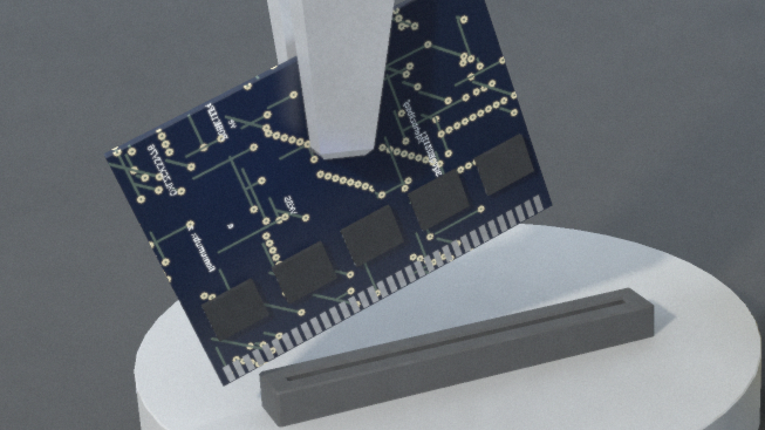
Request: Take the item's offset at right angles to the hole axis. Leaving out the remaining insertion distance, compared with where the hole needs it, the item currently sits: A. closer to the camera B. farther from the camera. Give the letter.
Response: A
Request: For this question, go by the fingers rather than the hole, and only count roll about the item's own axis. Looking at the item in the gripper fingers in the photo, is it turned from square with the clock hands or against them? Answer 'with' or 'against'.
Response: with
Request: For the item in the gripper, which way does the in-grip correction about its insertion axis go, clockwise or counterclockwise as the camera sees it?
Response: counterclockwise
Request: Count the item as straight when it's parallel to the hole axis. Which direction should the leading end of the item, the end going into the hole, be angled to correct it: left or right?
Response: left
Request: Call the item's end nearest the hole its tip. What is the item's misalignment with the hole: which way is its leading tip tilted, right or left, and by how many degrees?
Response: Right, 15 degrees
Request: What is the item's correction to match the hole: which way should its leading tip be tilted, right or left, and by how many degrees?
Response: Left, 15 degrees
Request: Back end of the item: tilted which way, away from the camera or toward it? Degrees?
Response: Toward the camera, 14°
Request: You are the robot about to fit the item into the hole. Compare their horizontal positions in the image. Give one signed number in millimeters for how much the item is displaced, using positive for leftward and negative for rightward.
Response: +13 mm
